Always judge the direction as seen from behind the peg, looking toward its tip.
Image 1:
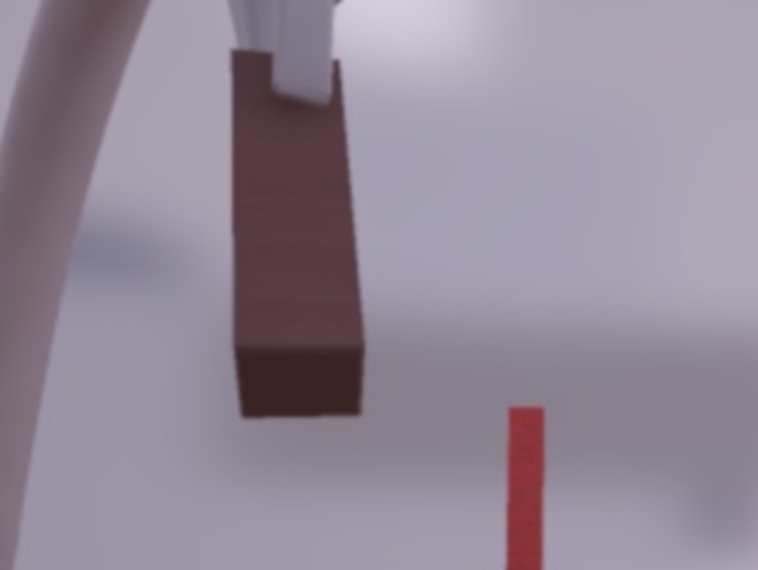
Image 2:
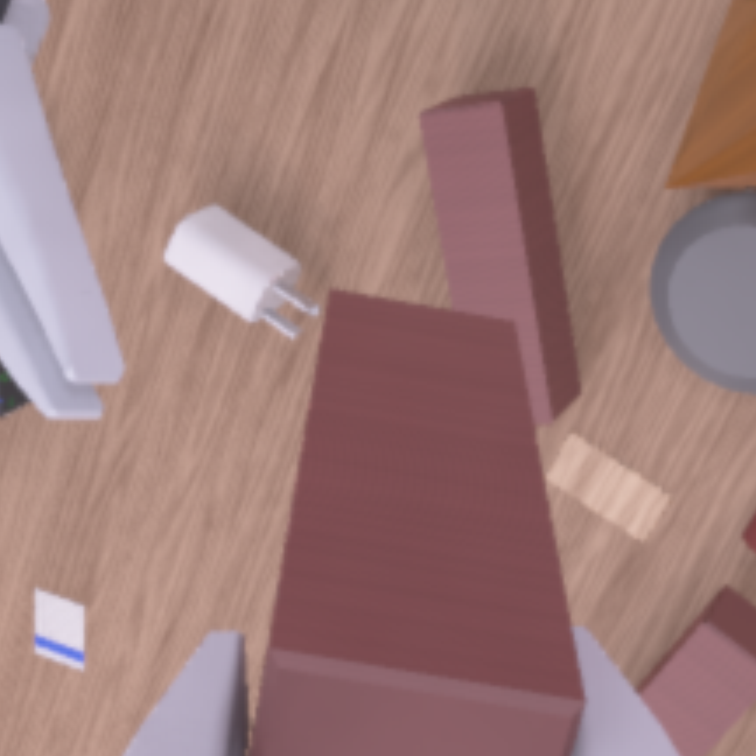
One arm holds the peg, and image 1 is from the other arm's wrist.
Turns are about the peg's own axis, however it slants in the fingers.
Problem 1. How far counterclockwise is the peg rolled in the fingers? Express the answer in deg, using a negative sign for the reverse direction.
-11.2
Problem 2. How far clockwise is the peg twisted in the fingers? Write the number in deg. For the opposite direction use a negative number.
11.2
